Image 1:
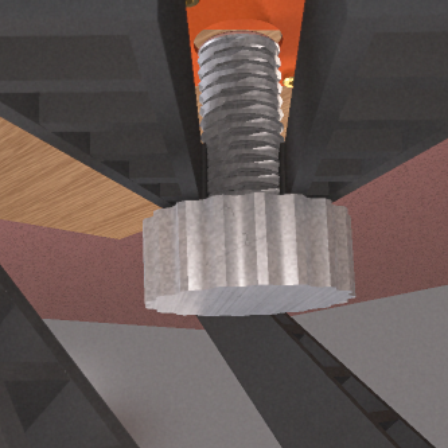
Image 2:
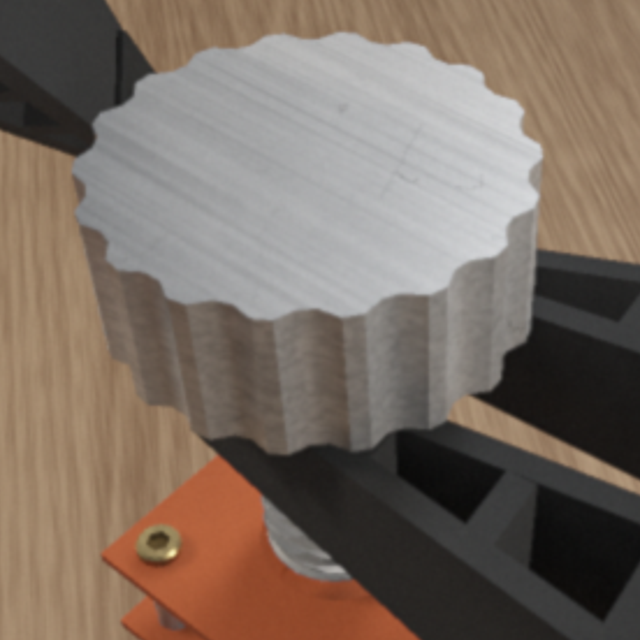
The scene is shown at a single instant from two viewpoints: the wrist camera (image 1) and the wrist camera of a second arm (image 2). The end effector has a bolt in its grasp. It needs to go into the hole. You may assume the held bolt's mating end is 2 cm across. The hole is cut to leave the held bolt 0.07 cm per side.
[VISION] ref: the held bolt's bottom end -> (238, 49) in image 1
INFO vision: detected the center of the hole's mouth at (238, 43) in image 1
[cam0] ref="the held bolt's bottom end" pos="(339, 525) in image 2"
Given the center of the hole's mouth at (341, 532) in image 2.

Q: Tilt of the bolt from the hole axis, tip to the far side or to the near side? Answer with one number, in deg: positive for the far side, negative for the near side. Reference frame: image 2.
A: -2

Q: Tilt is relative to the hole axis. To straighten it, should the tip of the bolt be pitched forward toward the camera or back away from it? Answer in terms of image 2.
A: The tip should be pitched back away from the camera.
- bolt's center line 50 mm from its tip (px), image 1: (247, 254)
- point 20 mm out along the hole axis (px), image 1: (243, 122)
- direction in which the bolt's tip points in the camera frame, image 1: [-0.04, -0.99, 0.13]
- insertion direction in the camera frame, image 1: [-0.07, -0.99, 0.15]
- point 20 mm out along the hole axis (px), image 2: (334, 438)
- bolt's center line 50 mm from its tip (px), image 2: (316, 241)
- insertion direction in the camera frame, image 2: [-0.03, 0.68, 0.73]
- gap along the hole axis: 2 mm
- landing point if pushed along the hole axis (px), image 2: (340, 531)
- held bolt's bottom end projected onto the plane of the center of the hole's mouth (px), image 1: (238, 43)

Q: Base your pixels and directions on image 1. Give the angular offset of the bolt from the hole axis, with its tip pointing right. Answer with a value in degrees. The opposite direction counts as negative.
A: +1

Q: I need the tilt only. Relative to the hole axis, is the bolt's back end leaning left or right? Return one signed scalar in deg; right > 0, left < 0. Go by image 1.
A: -1

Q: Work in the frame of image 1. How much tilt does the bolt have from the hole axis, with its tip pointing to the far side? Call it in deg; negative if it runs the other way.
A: -1
